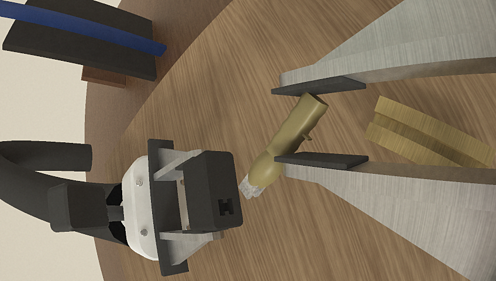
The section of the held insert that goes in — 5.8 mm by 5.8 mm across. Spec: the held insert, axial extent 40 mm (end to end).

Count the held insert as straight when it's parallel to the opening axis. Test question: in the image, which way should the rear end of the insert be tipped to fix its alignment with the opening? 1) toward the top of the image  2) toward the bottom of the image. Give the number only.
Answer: 2
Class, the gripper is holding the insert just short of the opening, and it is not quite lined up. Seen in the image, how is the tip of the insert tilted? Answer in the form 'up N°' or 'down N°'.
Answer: down 30°
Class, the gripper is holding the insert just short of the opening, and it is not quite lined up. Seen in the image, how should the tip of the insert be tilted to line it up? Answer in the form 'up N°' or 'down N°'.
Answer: up 30°
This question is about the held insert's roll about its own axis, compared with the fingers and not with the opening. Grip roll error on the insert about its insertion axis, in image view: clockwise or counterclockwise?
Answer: clockwise
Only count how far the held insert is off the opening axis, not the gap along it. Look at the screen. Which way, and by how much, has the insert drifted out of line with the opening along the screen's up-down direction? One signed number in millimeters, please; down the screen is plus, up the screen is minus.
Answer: -4 mm
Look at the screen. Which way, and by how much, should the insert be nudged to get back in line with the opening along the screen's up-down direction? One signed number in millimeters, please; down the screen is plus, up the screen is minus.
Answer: +4 mm
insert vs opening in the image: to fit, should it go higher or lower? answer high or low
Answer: low
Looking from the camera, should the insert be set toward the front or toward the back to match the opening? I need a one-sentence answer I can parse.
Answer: It should be set toward the front.
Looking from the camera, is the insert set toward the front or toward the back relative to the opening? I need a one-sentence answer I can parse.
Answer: It is set toward the back.
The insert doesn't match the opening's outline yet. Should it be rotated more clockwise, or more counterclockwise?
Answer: It should be rotated more clockwise.
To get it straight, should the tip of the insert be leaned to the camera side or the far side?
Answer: Lean it 6° to the far side.
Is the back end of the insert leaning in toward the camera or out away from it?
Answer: away
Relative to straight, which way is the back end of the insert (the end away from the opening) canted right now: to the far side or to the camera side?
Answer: Far side
